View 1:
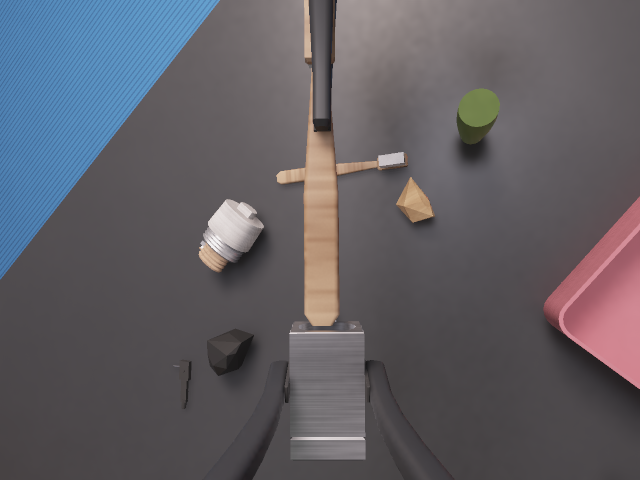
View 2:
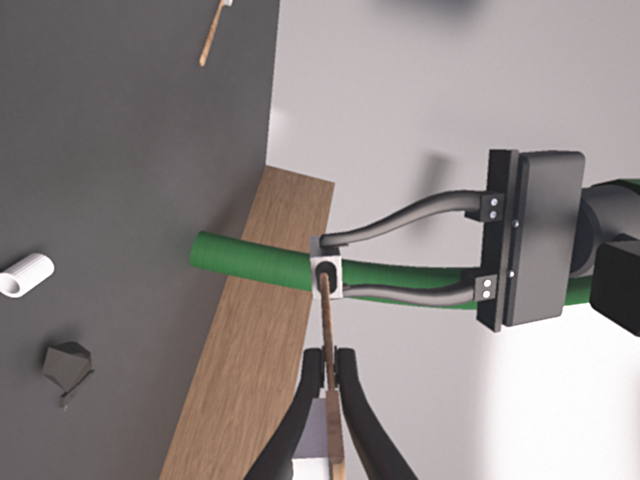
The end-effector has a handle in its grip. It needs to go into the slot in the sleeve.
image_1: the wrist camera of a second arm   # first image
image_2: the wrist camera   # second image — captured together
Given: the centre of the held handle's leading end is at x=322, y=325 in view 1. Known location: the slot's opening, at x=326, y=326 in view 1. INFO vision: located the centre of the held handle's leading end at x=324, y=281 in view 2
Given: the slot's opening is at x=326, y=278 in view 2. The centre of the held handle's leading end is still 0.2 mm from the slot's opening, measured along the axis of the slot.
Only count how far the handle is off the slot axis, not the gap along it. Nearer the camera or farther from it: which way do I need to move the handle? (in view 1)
Nearer the camera.
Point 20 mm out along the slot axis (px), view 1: x=326, y=271
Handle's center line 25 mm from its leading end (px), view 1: x=321, y=257
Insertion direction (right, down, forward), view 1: [0.01, 1.00, 0.01]
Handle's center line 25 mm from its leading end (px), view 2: x=325, y=300
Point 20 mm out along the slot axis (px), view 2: x=327, y=293
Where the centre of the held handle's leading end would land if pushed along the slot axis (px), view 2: x=324, y=280
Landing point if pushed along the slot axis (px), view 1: x=322, y=325

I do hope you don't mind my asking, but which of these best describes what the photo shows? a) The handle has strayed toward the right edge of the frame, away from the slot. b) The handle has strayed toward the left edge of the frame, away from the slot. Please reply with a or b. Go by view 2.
b

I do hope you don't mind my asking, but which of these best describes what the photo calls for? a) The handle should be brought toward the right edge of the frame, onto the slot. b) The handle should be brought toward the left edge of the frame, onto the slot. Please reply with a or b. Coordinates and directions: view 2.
a
